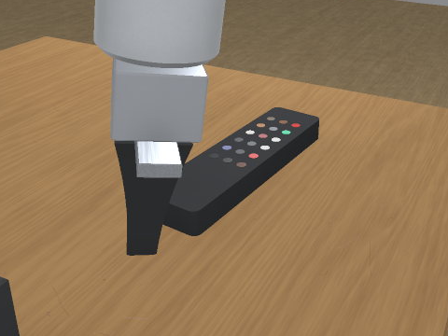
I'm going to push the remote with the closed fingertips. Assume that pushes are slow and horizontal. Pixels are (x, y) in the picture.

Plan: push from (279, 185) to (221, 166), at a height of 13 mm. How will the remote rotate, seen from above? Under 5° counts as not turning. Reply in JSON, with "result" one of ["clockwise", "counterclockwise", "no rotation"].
{"result": "clockwise"}
